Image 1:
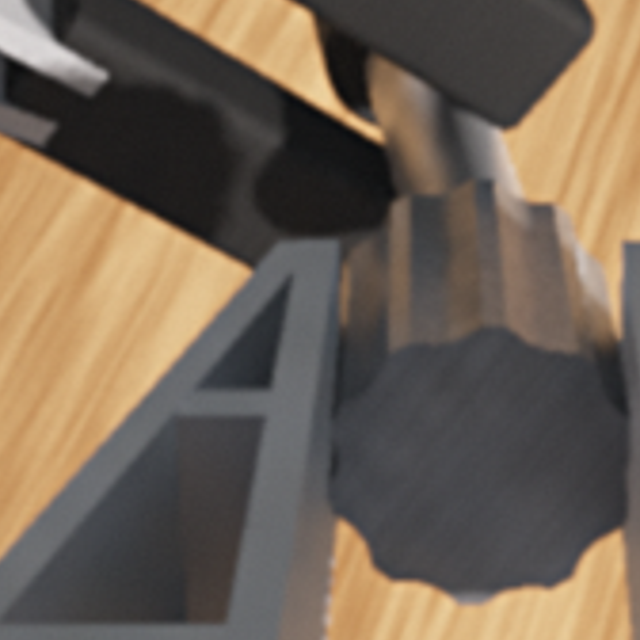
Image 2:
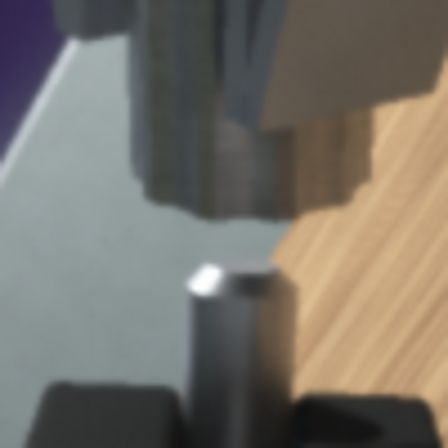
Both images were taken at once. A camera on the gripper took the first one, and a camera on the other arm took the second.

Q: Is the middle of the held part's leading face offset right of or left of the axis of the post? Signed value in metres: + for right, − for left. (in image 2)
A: 0.000
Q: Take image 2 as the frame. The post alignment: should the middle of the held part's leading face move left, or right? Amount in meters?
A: 0.000 m
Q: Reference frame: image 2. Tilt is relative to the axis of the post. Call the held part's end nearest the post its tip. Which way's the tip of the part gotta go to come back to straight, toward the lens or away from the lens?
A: Toward
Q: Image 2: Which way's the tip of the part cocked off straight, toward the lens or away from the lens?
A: Away
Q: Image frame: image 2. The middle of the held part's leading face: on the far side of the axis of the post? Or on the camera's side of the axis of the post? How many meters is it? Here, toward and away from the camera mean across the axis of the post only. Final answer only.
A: 0.002 m to the camera's side
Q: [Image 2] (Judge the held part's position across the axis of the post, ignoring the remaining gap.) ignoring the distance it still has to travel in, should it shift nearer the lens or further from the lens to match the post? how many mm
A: further from the lens, 2 mm
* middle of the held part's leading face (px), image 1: (472, 304)
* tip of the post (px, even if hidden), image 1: (477, 250)
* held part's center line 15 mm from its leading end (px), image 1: (479, 421)
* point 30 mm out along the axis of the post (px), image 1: (577, 564)
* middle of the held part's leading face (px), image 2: (251, 173)
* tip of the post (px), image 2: (243, 265)
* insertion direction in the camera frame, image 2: [-0.04, 0.95, 0.31]
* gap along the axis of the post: 0.007 m
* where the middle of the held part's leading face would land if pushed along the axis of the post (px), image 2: (247, 271)
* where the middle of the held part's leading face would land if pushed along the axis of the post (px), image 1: (453, 241)
